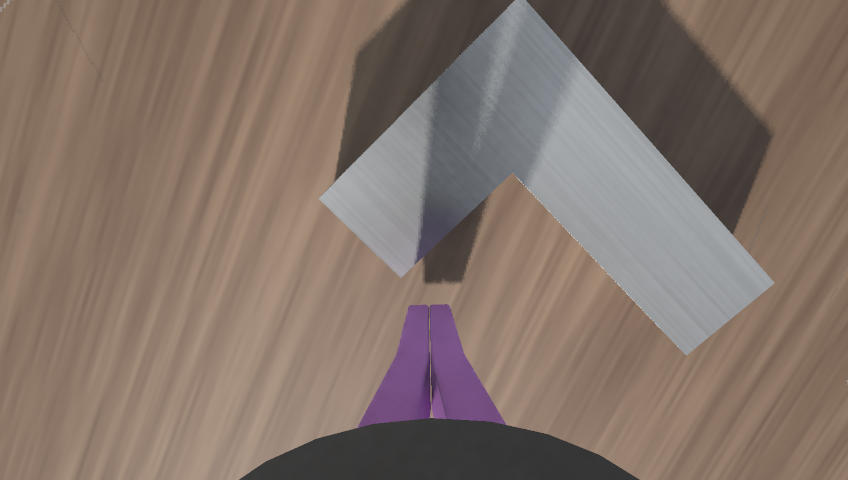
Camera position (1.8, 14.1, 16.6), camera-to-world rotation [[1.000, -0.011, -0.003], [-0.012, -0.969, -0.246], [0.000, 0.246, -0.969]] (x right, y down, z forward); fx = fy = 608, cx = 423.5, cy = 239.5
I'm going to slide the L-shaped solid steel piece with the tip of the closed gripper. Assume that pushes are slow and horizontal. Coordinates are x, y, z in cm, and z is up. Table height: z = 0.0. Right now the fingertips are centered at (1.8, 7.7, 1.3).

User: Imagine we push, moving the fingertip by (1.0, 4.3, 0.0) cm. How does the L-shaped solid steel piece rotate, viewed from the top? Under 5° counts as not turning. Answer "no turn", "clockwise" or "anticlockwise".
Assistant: clockwise

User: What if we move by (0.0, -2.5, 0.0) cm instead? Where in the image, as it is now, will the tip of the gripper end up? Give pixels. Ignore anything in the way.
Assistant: (430, 412)

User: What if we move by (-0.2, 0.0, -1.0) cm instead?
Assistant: (422, 317)

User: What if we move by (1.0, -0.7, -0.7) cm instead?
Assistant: (466, 342)

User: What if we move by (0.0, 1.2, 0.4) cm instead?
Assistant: (429, 292)

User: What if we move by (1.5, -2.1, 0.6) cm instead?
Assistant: (485, 411)
